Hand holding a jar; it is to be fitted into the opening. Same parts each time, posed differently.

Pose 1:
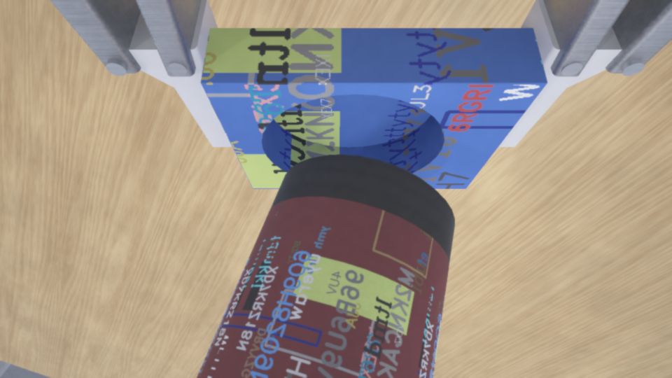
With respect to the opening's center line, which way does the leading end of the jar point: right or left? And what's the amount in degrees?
right, 16°
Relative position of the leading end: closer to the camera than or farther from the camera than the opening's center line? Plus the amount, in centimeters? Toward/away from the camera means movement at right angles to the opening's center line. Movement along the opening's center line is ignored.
farther, 0.74 cm

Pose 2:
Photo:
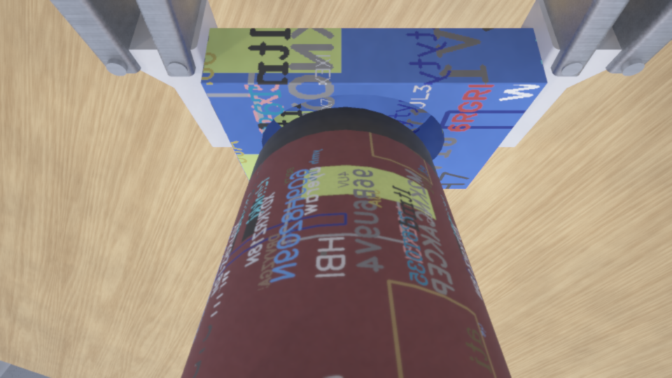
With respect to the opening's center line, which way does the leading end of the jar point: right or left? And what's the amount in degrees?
0°
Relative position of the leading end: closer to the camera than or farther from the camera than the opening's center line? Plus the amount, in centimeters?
closer, 0.04 cm

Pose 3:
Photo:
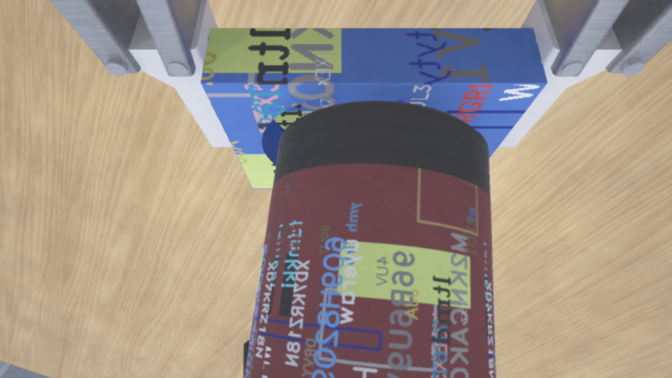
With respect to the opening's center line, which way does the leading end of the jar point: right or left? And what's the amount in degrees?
right, 6°
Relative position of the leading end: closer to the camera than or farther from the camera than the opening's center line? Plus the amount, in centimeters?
closer, 1.54 cm

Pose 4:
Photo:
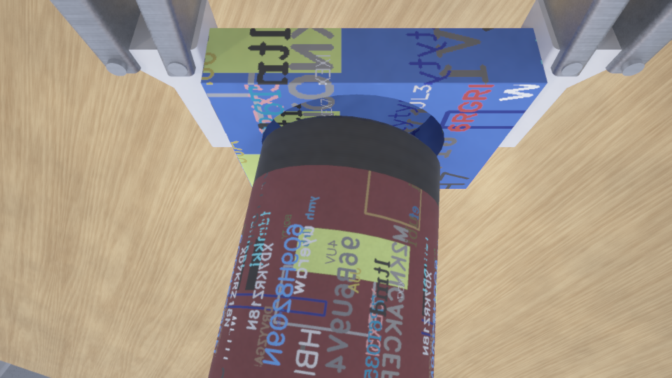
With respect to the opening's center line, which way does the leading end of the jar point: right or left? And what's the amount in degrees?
right, 8°
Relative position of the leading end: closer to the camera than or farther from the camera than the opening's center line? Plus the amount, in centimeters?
closer, 0.04 cm

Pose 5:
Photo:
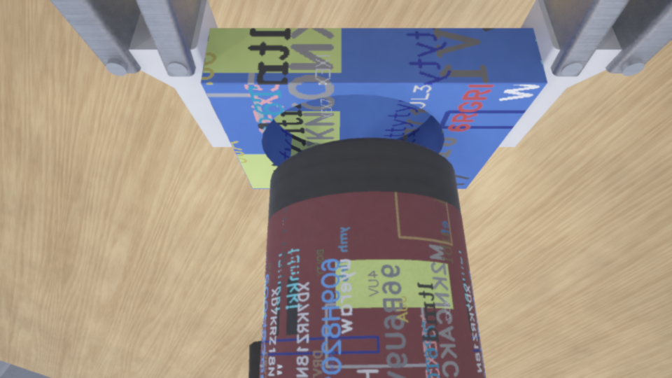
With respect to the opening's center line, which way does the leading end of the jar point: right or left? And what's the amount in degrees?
left, 1°
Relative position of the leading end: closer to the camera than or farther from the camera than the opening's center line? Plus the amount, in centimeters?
closer, 0.05 cm

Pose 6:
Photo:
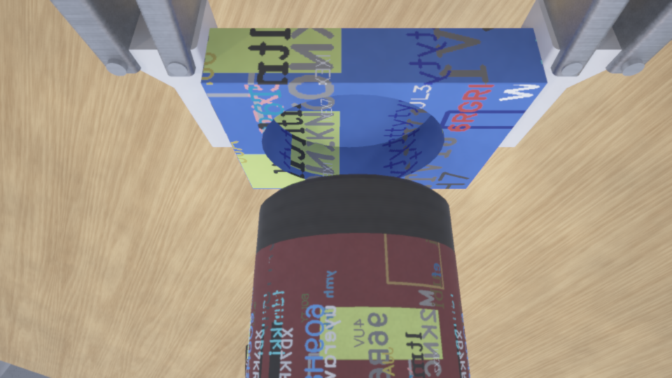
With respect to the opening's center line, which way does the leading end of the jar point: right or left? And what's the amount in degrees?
0°
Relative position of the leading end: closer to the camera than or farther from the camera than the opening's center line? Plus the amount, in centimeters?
0.00 cm

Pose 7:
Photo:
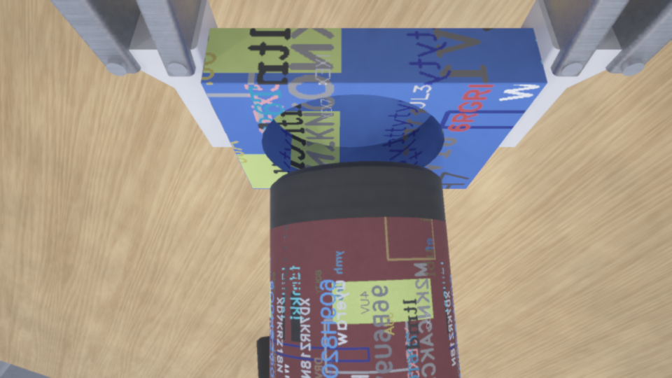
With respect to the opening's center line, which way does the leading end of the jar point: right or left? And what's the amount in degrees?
left, 1°
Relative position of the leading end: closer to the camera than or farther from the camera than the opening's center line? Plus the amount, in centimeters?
farther, 0.75 cm

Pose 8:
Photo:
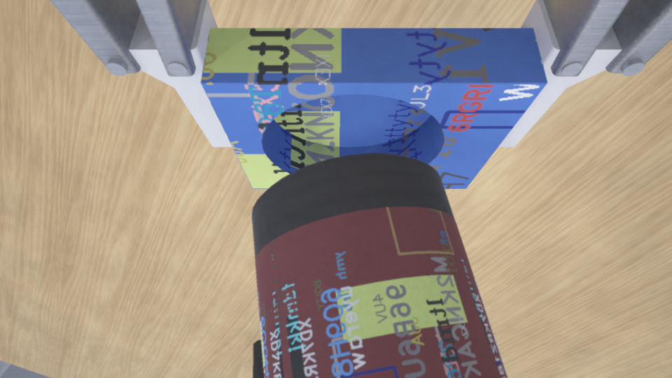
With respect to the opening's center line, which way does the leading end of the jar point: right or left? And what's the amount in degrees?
left, 10°
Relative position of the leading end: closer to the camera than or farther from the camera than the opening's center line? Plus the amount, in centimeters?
closer, 0.30 cm
